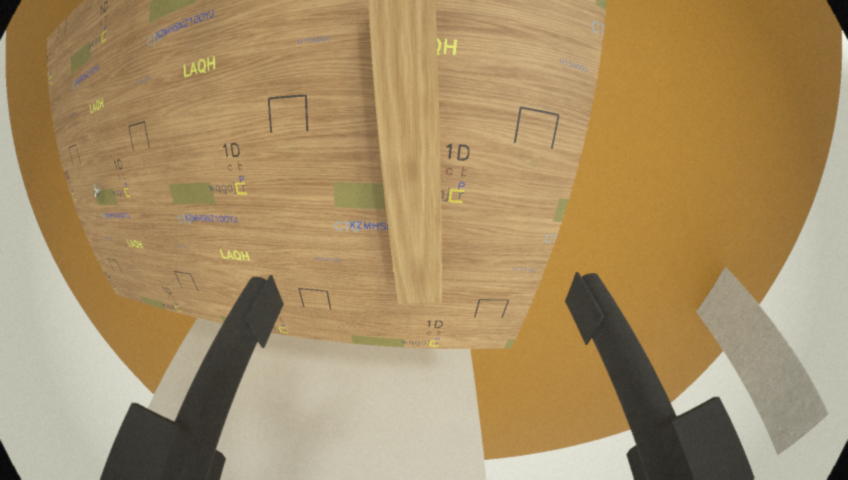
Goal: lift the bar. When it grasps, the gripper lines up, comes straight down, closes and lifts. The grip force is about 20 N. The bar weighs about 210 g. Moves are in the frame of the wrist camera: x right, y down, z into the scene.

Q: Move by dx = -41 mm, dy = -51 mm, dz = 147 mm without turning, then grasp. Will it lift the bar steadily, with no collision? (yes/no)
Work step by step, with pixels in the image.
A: Open fingertips: (318, 200) and (434, 197)
Their height above the table: 15 mm
Way in: a finger hits the bar at (436, 213).
Answer: no
